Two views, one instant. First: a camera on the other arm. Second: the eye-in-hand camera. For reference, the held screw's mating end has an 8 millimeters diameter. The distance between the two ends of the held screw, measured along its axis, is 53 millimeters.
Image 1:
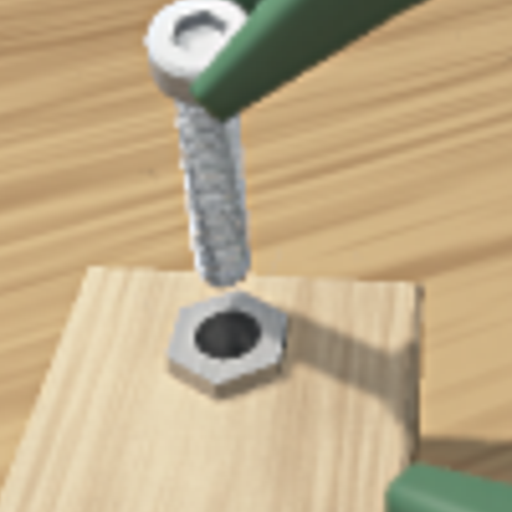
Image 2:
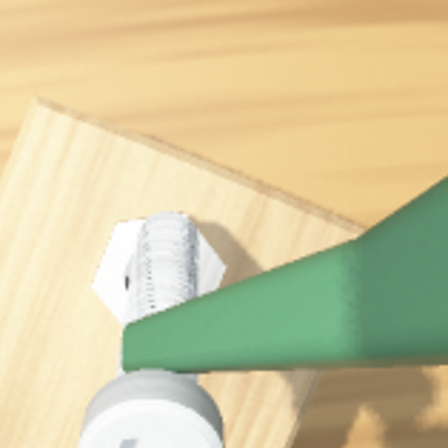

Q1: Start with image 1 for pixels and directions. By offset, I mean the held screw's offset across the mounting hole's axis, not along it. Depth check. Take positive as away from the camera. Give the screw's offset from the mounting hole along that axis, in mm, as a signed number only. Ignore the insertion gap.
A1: +5.6
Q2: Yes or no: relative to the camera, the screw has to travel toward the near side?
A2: Yes
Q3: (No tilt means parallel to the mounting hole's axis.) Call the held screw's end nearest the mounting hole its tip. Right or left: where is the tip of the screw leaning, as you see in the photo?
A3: right
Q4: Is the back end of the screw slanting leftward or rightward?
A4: It slants leftward.
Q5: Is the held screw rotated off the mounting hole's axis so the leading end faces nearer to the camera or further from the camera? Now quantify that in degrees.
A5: Further, 18°
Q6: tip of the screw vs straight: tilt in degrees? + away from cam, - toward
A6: +18°
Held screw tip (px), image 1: (223, 265)
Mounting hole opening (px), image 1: (228, 334)
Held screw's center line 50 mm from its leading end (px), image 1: (201, 50)
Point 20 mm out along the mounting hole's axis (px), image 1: (222, 225)
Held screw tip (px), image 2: (167, 238)
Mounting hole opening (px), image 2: (159, 276)
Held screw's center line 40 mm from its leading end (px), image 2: (156, 390)
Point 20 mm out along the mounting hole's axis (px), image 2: (167, 291)
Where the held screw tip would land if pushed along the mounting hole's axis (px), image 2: (164, 235)
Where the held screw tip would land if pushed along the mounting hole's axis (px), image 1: (225, 306)
